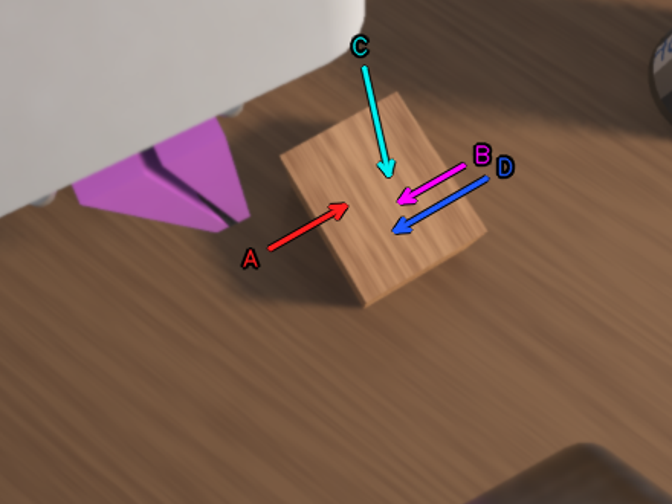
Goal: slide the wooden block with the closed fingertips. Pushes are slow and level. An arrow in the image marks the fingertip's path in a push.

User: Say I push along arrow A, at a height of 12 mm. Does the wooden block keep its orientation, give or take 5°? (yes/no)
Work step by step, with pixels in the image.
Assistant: The push goes from [270, 248] to [344, 206].
In the image, it goes mostly right.
The center of mass is at [379, 205]. Projected to the push's height, it's at [378, 209].
The push's line passes above the center of mass.
Pushing right, above the center of mass, turns it clockwise.
Answer: no
